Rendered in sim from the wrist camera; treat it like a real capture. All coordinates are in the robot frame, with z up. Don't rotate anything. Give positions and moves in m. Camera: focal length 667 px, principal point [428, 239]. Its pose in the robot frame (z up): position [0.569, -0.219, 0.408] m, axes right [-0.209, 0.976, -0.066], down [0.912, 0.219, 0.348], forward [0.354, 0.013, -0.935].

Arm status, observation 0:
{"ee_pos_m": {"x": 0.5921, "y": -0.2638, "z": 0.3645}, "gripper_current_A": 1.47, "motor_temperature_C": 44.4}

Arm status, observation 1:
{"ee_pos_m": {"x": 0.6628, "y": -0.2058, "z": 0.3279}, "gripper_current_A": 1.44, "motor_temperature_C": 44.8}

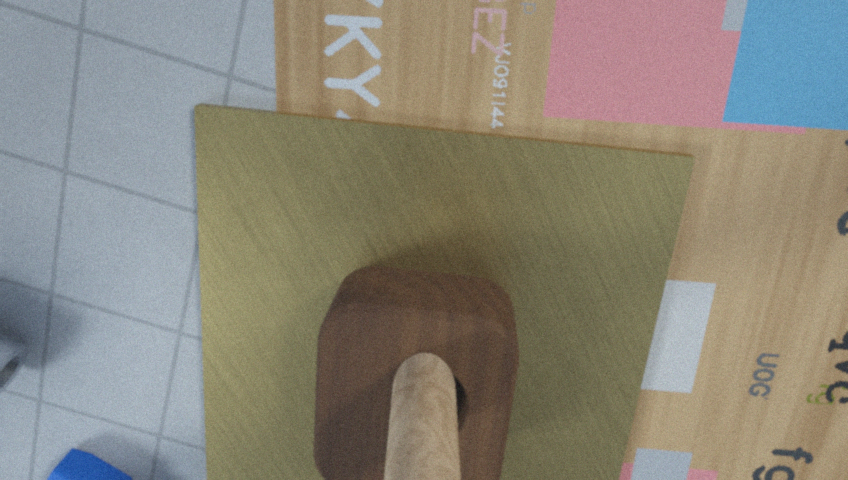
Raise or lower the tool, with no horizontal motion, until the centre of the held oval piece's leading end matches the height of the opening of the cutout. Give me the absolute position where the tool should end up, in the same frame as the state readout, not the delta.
{"x": 0.6628, "y": -0.2058, "z": 0.3273}
